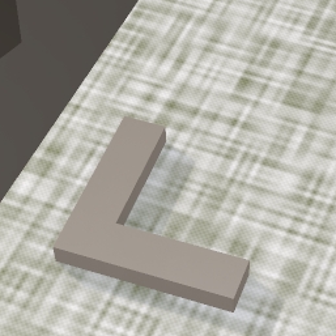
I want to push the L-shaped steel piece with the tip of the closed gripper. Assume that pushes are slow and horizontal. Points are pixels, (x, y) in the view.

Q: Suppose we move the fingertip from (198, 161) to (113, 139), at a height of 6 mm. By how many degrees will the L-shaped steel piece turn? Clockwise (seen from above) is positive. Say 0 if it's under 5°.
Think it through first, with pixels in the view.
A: In the view, it goes mostly left.
The center of mass is at (137, 223).
The push's line passes above the center of mass.
Pushing left, above the center of mass, turns it counterclockwise.
Answer: -28
